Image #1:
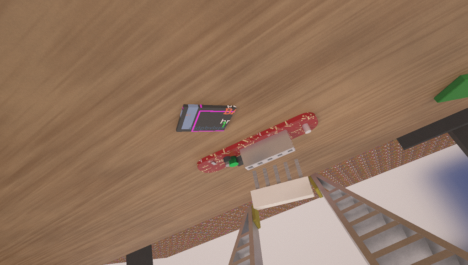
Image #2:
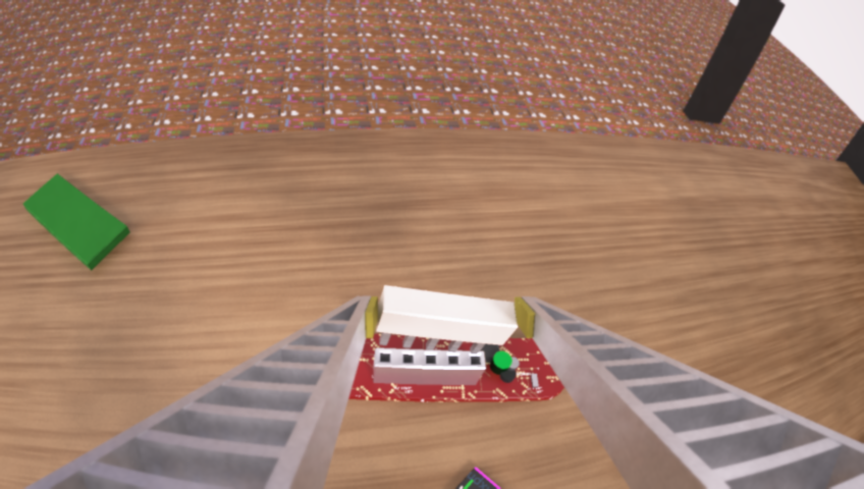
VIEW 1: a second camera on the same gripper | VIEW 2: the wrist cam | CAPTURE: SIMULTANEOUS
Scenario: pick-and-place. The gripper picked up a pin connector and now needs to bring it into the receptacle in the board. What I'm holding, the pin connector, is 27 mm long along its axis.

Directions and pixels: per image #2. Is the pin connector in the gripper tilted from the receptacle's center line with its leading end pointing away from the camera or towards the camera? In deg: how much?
2 degrees towards

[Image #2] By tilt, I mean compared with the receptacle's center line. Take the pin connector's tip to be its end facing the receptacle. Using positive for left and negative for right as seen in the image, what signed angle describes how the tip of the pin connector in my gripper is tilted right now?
6°

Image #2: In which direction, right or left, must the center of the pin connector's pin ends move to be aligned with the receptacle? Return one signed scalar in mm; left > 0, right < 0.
-2

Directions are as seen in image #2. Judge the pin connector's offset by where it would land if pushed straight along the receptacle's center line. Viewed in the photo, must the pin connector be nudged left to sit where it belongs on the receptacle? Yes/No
No

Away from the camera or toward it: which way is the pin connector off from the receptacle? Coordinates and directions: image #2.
away

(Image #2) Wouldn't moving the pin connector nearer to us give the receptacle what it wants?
Yes
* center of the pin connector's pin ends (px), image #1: (274, 165)
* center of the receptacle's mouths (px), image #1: (270, 159)
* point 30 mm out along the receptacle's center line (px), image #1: (284, 198)
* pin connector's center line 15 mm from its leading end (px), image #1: (279, 185)
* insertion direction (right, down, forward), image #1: [-0.25, -0.83, 0.50]
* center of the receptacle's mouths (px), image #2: (431, 358)
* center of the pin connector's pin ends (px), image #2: (429, 347)
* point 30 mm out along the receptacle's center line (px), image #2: (446, 315)
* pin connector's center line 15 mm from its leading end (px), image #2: (441, 326)
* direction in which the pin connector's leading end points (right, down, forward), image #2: [-0.25, 0.61, 0.75]
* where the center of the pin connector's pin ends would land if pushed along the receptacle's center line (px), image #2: (427, 353)
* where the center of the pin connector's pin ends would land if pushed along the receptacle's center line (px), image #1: (272, 159)
